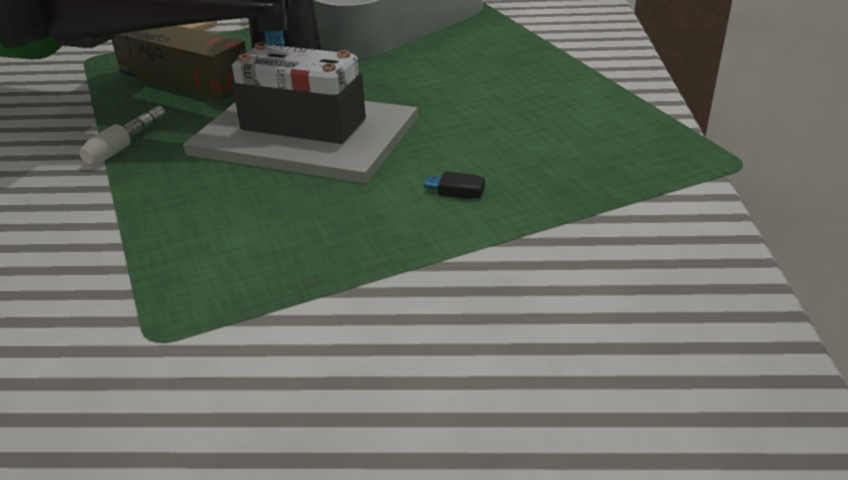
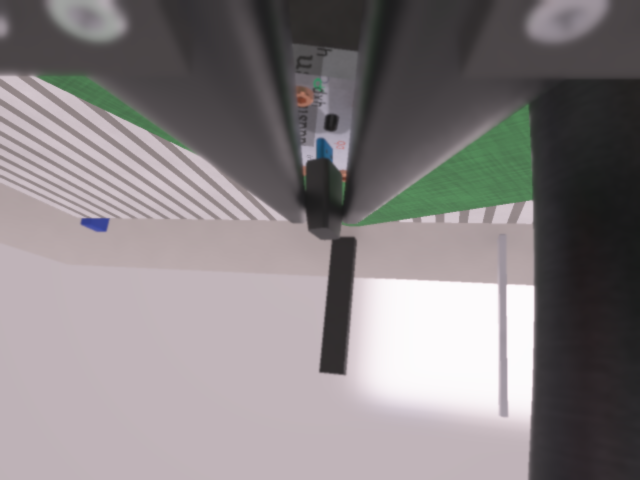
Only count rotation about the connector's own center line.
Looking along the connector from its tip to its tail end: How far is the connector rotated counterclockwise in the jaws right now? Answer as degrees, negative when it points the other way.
-21

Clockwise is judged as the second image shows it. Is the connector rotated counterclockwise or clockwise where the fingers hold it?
Counterclockwise

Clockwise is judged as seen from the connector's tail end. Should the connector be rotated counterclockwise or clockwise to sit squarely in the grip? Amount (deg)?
Clockwise, 21°

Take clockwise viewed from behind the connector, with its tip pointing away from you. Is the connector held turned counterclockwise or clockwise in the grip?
Counterclockwise
